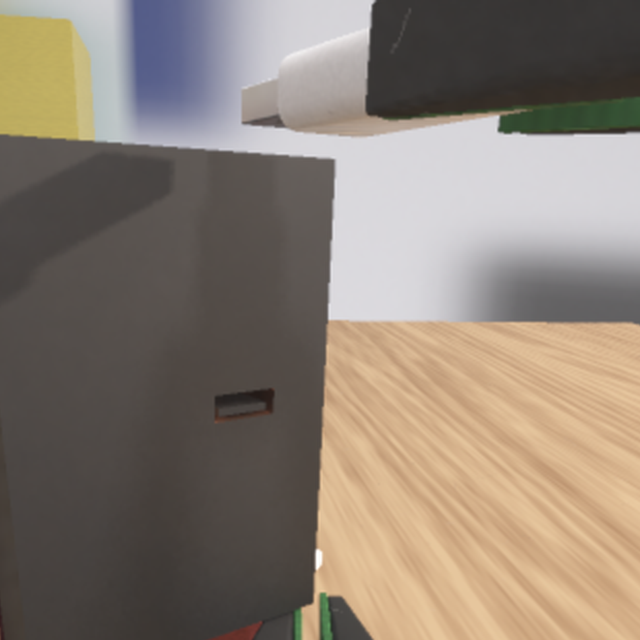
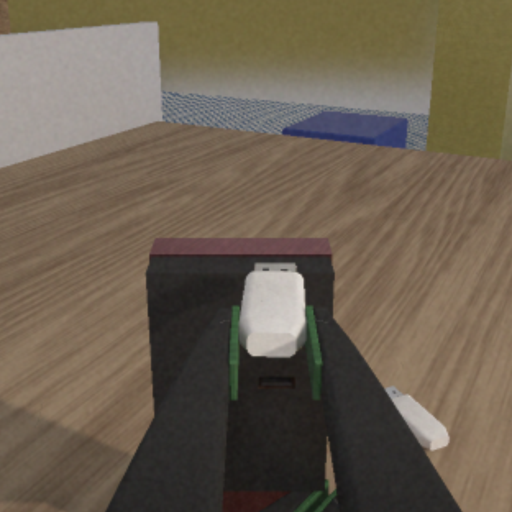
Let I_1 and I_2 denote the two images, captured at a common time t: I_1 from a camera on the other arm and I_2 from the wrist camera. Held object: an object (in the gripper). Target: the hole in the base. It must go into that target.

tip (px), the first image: (277, 110)
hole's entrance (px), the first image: (245, 405)
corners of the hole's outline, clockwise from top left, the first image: (214, 395), (274, 387), (273, 413), (214, 423)
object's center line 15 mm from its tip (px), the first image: (341, 94)
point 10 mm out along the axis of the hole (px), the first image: (278, 418)
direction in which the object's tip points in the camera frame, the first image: [-0.55, -0.28, 0.78]
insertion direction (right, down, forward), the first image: [-0.59, -0.32, 0.74]
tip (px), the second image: (275, 270)
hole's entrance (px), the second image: (276, 383)
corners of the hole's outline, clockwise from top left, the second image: (258, 376), (295, 376), (294, 389), (258, 389)
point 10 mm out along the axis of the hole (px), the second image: (277, 400)
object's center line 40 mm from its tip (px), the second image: (272, 329)
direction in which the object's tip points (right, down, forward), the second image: [0.05, -0.29, 0.95]
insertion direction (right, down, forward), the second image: [0.00, -0.35, 0.94]
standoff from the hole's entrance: 9.3 mm
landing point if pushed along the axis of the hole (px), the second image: (274, 257)
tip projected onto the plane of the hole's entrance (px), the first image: (241, 114)

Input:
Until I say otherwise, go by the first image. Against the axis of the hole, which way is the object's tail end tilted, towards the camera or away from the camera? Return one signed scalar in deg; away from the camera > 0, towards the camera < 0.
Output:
-3

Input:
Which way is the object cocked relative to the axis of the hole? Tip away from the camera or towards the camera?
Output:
away

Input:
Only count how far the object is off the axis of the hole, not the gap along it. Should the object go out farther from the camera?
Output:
Yes

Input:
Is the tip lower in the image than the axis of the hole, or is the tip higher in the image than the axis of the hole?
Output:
higher

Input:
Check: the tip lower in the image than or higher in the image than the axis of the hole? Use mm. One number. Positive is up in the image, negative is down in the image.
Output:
44.2

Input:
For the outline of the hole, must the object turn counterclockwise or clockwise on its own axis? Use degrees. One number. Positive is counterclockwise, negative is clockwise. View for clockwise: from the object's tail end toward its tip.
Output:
0

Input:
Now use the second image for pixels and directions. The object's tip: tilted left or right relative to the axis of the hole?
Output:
right

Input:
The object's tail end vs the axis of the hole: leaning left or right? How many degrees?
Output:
left, 2°
